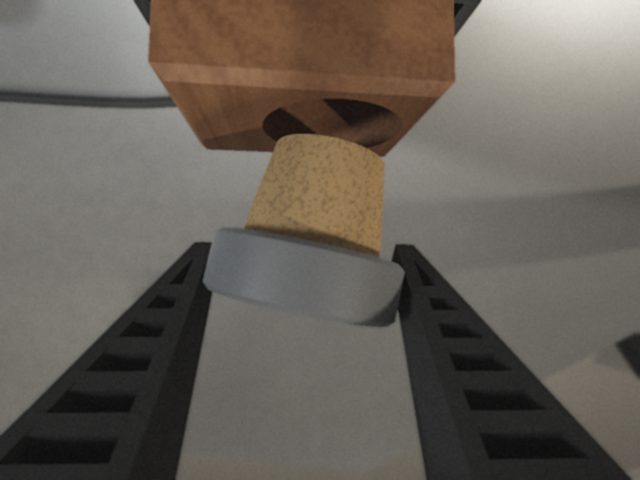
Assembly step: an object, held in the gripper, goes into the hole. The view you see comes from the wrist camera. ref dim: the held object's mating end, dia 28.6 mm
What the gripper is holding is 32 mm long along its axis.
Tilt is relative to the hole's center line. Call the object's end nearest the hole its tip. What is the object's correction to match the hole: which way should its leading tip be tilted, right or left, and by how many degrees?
Left, 11 degrees
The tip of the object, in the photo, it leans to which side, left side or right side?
right
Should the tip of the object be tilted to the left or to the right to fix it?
The tip should be tilted to the left.
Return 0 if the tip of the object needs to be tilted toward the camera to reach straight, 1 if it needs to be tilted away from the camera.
0
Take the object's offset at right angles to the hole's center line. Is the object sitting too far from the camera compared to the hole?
Yes
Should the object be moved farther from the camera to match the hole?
No
